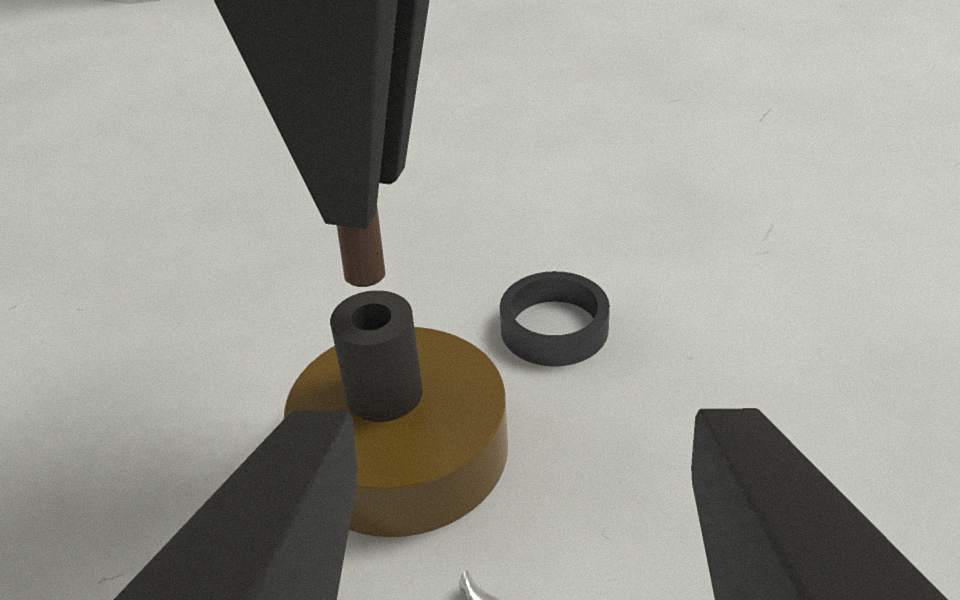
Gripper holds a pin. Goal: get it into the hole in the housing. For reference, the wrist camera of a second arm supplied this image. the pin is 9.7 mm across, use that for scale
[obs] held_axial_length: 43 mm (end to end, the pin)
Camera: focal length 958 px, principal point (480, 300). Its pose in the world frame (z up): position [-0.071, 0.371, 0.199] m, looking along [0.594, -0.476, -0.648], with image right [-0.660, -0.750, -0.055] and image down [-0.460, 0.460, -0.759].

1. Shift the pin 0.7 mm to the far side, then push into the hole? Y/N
No. Tilt the pin's rear end 10° to the near side, pivoting on its tip. Then make that move, and guide it straight in.
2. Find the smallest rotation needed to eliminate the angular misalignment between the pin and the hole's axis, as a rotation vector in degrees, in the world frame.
[-7, -8, 0]
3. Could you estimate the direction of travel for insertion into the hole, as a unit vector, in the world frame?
[0.00, 0.00, -1.00]
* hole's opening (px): (371, 316)
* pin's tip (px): (365, 278)
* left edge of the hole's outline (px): (351, 320)
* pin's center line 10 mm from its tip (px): (360, 240)
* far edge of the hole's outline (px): (369, 303)
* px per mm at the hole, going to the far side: 2.7
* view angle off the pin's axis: 62°
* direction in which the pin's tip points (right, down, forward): [0.06, 0.86, 0.50]
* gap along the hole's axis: 12.4 mm
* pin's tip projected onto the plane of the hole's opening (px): (372, 318)
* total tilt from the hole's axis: 10°
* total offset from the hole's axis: 0.7 mm
